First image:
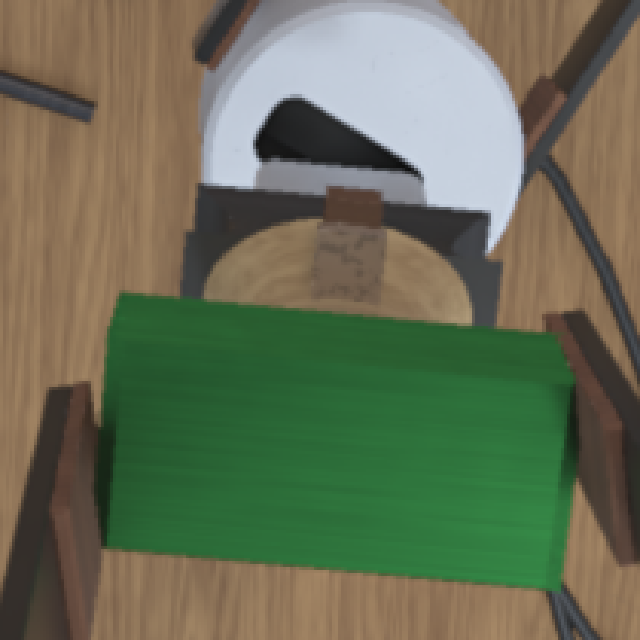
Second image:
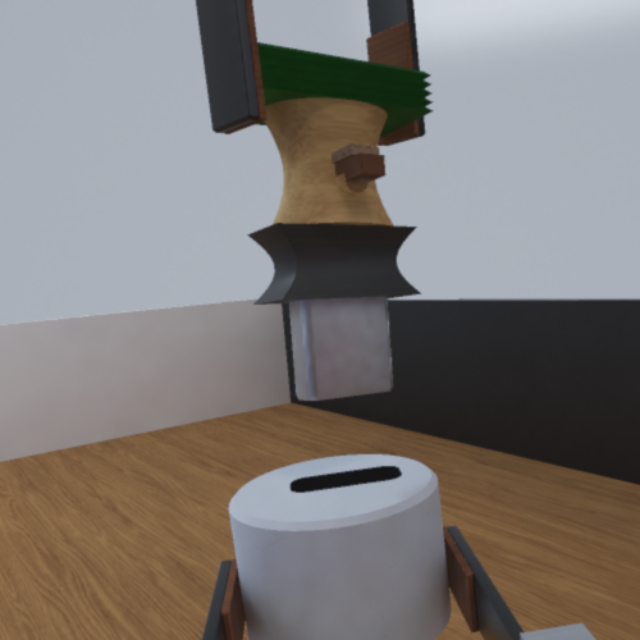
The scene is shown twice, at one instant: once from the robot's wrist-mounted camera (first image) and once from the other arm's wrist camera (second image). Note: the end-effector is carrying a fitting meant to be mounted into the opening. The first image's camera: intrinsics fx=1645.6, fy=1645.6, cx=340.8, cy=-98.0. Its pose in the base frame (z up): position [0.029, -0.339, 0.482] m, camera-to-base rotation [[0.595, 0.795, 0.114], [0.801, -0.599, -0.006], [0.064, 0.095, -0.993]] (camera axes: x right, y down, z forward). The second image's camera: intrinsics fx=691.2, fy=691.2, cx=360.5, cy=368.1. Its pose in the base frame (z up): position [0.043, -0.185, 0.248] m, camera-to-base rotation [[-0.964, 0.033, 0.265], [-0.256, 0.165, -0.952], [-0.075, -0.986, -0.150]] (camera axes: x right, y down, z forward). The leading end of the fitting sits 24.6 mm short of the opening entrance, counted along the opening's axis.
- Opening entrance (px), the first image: (339, 164)
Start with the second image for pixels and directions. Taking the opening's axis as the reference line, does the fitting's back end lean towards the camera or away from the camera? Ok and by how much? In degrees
Away, 6 degrees
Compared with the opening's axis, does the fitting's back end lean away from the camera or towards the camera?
Away
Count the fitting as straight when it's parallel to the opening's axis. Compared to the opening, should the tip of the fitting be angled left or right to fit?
Right.
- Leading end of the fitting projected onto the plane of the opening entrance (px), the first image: (325, 155)
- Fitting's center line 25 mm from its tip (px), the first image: (338, 251)
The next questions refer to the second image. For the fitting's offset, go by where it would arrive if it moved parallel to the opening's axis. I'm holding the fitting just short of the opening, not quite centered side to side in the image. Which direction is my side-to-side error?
Rightward.
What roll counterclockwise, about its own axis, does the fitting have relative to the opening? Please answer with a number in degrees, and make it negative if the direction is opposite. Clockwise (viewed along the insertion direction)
27
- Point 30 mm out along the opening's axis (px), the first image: (356, 215)
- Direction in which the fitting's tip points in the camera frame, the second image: [0.07, 1.00, 0.05]
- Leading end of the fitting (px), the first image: (338, 195)
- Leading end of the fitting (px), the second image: (346, 395)
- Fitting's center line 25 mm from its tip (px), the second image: (339, 307)
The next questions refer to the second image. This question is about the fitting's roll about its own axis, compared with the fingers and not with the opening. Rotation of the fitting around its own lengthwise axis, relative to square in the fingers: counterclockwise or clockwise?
Clockwise
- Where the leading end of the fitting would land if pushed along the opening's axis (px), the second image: (356, 477)
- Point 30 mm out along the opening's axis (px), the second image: (332, 377)
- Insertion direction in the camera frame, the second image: [0.12, 0.98, 0.15]
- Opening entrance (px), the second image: (345, 478)
